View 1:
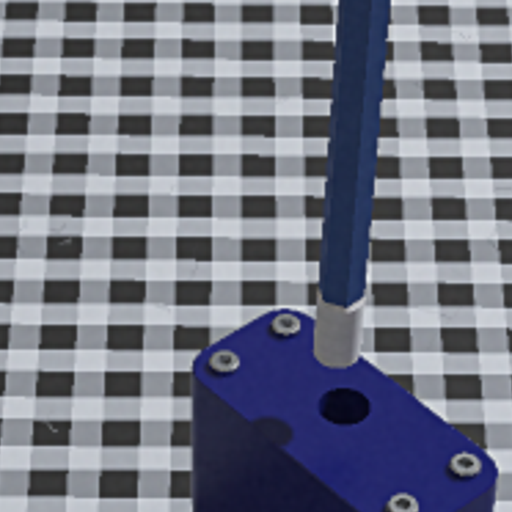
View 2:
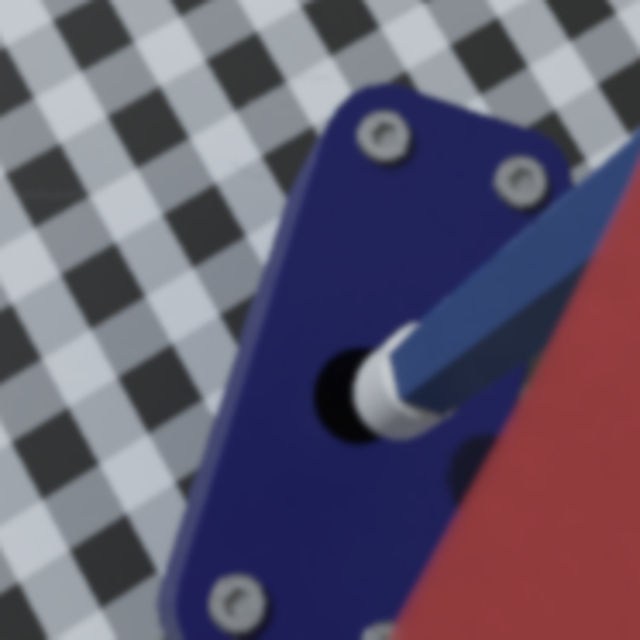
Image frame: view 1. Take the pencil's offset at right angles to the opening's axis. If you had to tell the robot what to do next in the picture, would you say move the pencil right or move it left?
I'd say move it right.
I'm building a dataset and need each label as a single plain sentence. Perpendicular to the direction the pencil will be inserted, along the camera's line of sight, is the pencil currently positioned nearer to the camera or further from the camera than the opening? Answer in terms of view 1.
It is positioned nearer to the camera.
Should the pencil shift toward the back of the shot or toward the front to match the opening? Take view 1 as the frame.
Toward the back
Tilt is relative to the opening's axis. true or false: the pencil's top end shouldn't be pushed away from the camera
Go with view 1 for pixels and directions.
false
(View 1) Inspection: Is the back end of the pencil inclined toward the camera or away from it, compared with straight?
The back end is inclined 4° toward the camera.
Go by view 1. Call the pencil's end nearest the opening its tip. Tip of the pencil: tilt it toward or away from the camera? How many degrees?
Toward, 4°
